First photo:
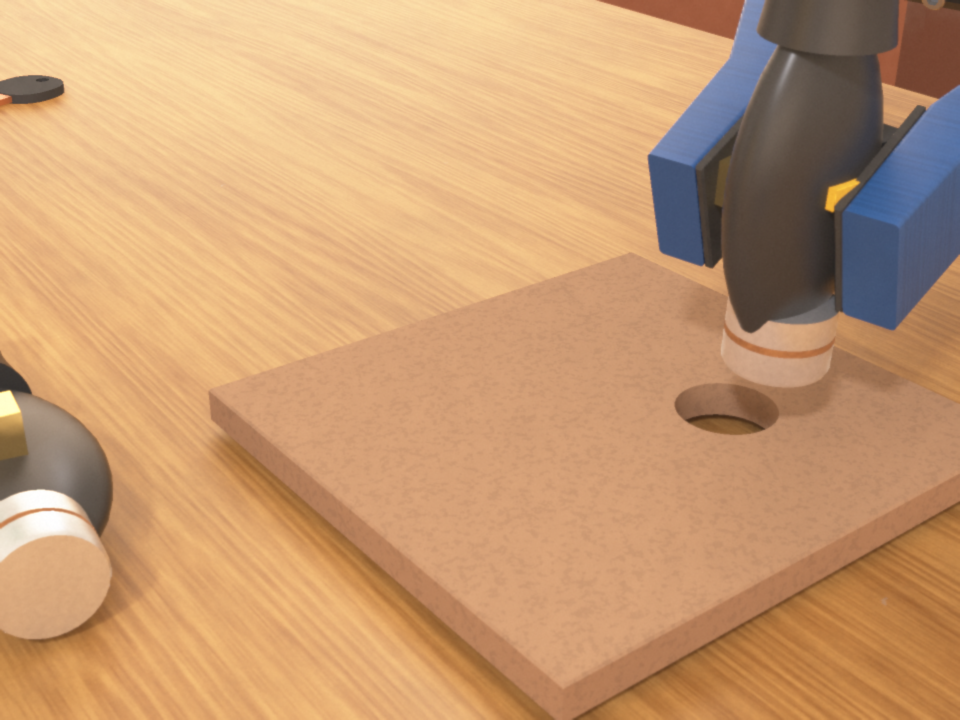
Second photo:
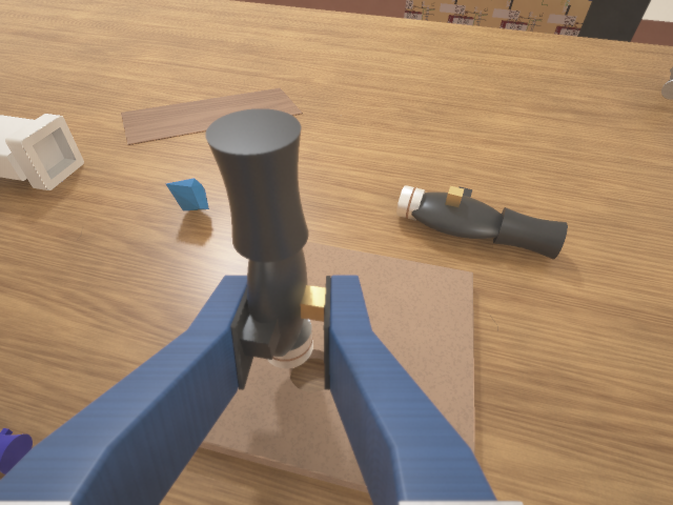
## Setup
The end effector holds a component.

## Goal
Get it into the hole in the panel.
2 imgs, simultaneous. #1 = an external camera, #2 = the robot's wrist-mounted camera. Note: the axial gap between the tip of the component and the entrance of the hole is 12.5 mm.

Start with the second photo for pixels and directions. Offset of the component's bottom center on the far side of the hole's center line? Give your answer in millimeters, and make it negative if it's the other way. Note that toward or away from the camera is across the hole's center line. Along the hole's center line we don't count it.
2
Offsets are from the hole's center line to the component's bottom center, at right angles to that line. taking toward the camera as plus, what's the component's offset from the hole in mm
-2 mm
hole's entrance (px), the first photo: (726, 408)
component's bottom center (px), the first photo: (774, 361)
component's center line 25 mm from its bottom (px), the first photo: (797, 218)
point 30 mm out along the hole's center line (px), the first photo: (743, 245)
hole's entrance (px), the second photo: (312, 369)
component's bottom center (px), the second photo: (288, 347)
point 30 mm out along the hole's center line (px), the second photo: (311, 322)
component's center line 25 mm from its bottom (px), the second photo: (281, 303)
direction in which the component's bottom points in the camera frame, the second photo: [0.01, 0.71, 0.70]
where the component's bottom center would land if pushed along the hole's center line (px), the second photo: (290, 365)
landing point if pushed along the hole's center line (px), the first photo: (766, 427)
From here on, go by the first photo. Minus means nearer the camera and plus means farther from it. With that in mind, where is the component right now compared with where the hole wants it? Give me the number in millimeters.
-5 mm
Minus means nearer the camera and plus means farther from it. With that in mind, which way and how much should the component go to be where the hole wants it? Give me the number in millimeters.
+5 mm
